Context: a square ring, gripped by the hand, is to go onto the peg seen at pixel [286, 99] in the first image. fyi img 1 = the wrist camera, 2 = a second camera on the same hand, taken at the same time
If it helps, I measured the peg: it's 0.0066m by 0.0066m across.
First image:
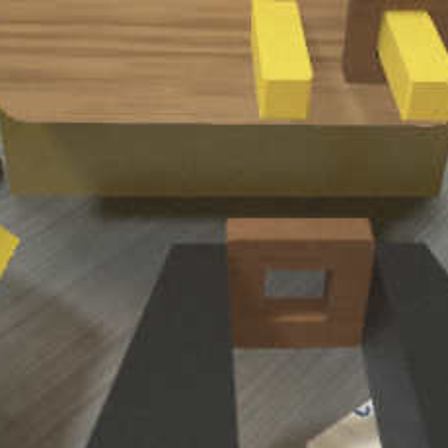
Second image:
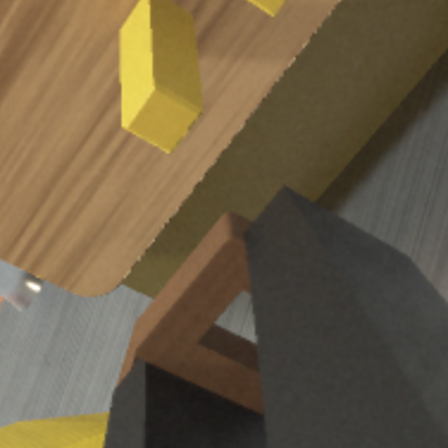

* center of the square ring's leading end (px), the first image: (294, 273)
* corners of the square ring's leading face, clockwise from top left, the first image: (225, 216), (370, 216), (354, 324), (223, 324)
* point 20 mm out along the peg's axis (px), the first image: (300, 183)
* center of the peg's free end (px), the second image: (162, 121)
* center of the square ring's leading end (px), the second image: (248, 304)
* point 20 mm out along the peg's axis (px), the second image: (168, 227)
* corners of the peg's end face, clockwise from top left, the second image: (154, 89), (198, 114), (170, 151), (127, 127)
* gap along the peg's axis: 25.0 mm
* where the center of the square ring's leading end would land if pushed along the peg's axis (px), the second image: (228, 164)
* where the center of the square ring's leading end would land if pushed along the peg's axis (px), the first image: (278, 159)

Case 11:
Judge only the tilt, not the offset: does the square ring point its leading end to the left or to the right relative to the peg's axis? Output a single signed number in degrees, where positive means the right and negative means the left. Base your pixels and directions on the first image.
0

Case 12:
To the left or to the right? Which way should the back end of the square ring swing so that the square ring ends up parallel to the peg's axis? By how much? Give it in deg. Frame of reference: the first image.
0°

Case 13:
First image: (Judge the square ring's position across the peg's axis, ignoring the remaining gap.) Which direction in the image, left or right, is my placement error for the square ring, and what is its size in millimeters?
Left, 2.3 mm

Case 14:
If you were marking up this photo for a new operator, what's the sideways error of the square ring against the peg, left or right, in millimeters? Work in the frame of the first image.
Left, 2.3 mm

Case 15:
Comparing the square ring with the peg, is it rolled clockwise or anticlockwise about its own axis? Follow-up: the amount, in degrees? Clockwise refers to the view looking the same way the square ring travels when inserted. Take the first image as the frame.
0°

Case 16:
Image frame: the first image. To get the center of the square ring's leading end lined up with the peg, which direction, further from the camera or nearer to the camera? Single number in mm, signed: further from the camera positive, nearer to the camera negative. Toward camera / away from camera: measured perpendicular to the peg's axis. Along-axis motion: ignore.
-9.0

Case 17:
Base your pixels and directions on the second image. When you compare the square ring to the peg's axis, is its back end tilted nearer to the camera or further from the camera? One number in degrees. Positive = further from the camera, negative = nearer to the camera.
0
